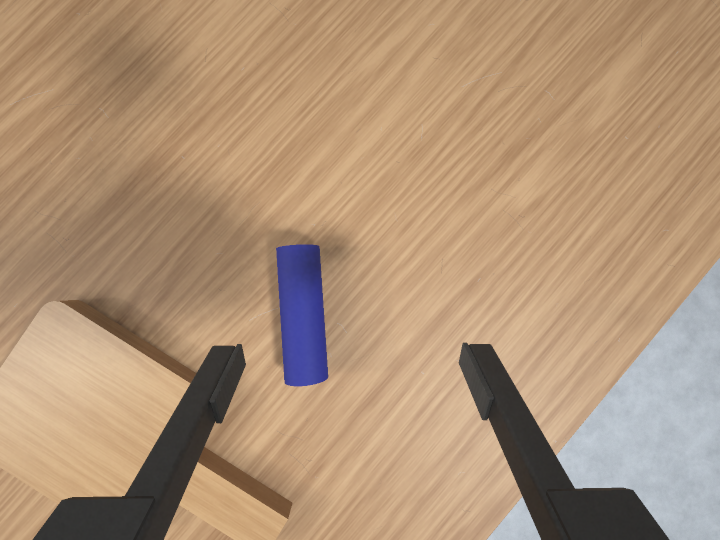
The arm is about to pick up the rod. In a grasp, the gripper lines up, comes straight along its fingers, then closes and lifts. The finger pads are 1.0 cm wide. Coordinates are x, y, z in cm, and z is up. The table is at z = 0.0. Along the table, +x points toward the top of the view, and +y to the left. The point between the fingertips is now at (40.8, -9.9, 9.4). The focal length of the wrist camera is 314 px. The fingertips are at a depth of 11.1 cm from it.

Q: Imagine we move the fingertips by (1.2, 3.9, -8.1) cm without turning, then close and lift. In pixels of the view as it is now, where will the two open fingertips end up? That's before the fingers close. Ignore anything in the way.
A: (226, 305) and (351, 304)

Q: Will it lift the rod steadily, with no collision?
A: Yes
